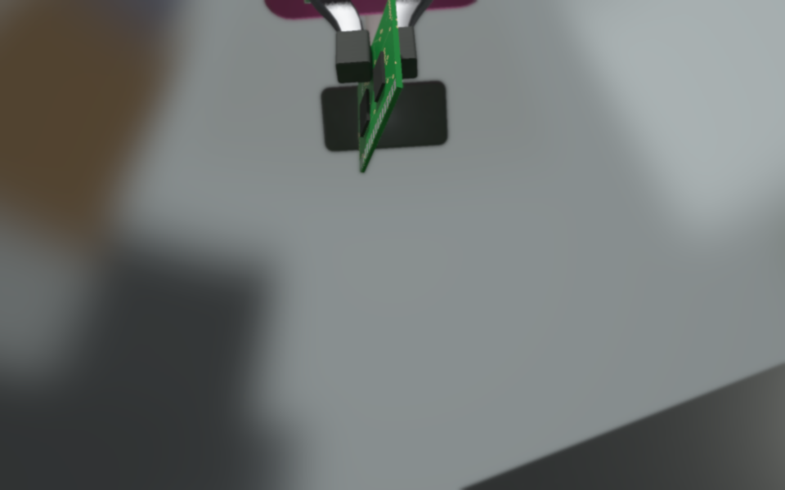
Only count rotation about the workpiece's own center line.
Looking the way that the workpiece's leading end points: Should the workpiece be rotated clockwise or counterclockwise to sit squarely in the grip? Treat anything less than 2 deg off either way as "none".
Clockwise

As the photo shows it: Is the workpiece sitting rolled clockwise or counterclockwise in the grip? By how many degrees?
Clockwise, 21.6 deg

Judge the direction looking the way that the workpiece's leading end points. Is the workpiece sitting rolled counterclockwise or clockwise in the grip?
Counterclockwise

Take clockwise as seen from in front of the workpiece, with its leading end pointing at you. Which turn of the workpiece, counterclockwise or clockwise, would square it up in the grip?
Counterclockwise
